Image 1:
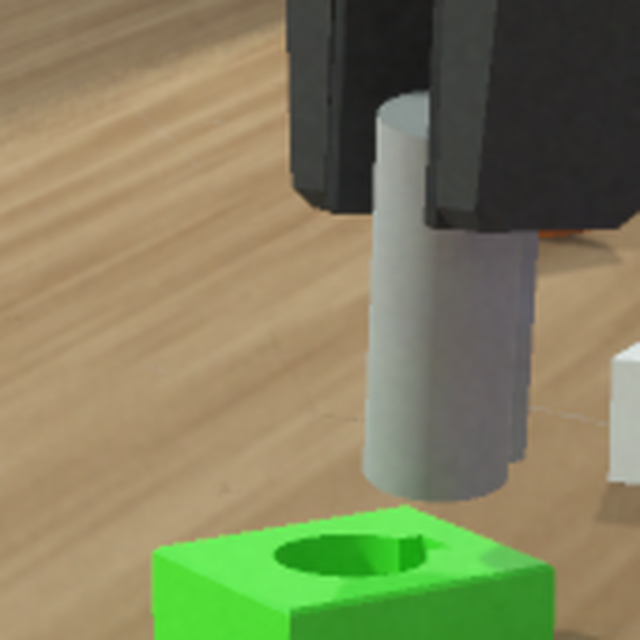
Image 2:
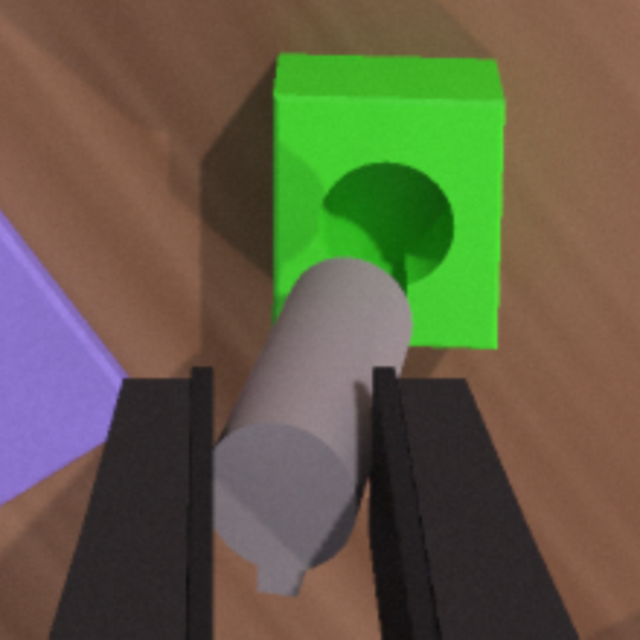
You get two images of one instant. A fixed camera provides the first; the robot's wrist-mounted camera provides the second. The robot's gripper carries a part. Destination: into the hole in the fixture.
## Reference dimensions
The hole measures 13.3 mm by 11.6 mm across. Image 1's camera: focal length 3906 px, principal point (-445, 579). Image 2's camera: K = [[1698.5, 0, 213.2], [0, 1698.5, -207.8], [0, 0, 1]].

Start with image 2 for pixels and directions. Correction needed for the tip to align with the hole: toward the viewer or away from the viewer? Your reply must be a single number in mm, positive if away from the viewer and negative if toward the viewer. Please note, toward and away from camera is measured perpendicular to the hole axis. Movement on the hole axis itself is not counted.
-5

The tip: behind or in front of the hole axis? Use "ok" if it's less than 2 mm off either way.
Behind

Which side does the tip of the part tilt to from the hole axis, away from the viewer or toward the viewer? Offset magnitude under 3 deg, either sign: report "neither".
Away
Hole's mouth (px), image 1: (350, 555)
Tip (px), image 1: (435, 472)
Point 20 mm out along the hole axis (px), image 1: (352, 295)
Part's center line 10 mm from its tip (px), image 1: (441, 348)
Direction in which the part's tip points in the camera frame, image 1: [0.06, 0.89, 0.45]
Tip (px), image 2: (348, 318)
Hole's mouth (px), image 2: (386, 225)
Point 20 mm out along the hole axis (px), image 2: (390, 346)
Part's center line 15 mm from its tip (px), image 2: (315, 404)
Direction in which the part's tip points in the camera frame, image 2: [0.24, -0.13, 0.96]
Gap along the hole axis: 6 mm
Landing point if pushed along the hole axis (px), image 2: (349, 281)
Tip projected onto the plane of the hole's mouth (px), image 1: (434, 554)

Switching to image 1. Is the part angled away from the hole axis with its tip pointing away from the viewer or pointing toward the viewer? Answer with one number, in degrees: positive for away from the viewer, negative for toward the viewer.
10

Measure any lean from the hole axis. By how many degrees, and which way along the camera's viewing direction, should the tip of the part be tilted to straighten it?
10° toward the camera
